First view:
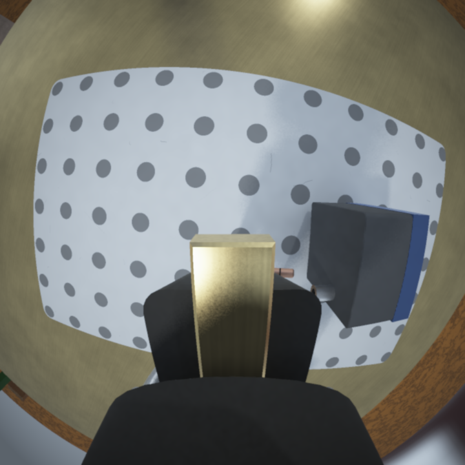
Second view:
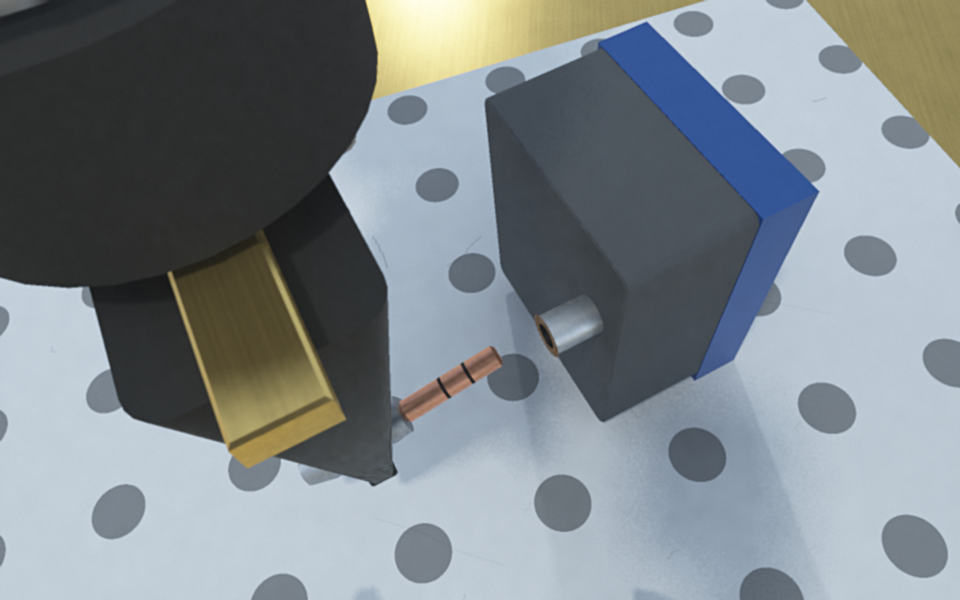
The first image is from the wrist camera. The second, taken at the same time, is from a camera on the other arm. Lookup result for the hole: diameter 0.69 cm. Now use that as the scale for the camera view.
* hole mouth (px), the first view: [313, 293]
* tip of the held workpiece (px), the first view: [294, 273]
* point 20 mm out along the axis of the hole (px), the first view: [282, 295]
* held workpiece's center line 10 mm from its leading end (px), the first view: [279, 272]
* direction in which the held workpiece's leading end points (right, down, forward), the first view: [0.98, 0.04, -0.21]
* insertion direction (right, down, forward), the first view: [1.00, 0.00, 0.00]
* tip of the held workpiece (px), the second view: [498, 354]
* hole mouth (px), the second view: [546, 335]
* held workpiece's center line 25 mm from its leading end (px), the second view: [418, 403]
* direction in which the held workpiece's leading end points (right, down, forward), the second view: [0.85, -0.53, -0.02]
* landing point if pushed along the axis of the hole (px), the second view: [530, 338]
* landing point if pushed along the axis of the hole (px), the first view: [307, 272]
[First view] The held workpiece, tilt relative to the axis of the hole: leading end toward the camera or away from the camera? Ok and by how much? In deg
11° toward
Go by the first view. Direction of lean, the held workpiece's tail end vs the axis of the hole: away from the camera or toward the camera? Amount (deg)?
11° away
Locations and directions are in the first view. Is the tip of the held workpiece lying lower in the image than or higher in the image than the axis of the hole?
higher
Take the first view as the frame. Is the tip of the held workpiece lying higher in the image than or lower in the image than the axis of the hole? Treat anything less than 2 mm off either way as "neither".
higher
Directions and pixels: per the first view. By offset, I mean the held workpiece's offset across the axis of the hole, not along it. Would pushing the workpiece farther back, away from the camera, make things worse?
Yes
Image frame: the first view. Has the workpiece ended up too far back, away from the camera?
Yes
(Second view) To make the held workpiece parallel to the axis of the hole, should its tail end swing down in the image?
no
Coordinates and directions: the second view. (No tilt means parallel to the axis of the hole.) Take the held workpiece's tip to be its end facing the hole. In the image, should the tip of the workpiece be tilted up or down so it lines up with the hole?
down
